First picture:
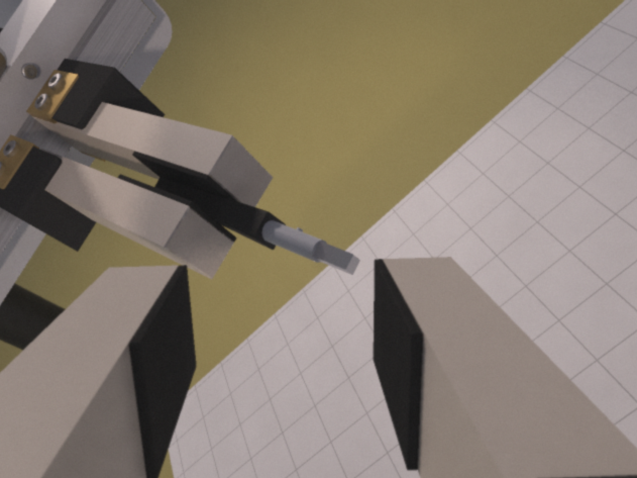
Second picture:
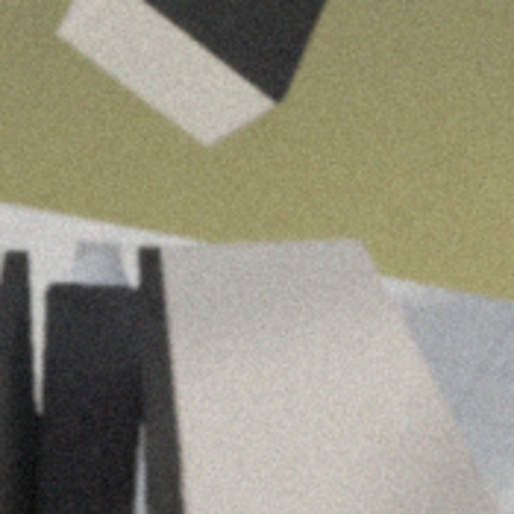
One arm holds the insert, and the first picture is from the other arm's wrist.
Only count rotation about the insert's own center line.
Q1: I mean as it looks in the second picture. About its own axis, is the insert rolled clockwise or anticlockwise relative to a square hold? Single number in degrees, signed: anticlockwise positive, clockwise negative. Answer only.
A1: -5
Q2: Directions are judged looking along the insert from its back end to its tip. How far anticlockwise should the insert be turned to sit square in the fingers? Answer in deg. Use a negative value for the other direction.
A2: 5
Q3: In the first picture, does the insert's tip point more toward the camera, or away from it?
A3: toward
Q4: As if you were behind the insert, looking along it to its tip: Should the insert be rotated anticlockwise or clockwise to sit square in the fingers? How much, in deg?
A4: 5° anticlockwise
